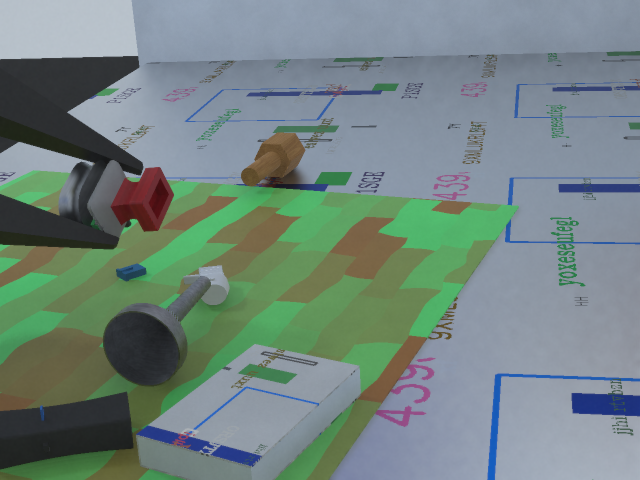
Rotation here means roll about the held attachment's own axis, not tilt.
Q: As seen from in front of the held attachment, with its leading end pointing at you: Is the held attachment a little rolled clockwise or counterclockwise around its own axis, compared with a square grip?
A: Clockwise
